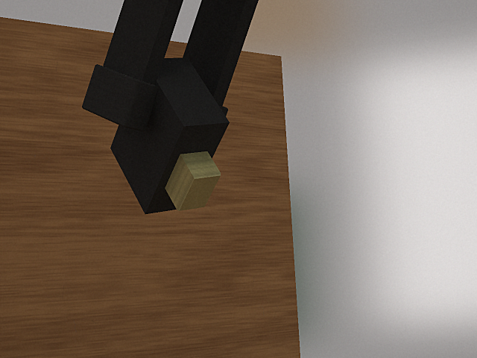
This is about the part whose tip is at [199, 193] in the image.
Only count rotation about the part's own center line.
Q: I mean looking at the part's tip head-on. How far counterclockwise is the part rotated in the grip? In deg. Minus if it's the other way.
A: 20
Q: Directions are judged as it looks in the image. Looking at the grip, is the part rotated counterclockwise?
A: yes
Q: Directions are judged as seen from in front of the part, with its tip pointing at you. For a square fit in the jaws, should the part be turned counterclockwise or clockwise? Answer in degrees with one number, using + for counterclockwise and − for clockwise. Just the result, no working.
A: -20
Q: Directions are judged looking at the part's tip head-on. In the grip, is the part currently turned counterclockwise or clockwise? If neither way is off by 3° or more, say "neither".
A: counterclockwise
